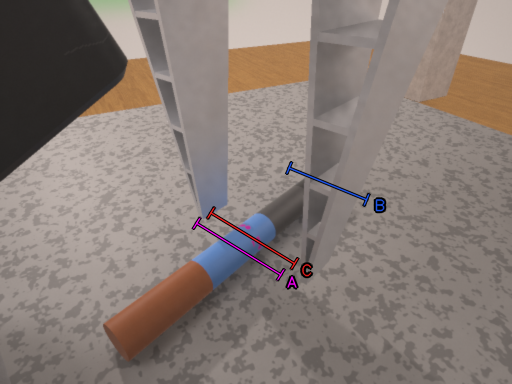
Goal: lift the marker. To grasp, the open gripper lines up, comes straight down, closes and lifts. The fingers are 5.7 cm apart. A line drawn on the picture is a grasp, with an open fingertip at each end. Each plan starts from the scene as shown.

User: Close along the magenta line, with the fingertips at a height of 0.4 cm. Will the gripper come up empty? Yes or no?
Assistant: No

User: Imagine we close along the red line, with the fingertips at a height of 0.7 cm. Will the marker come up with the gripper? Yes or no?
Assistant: Yes
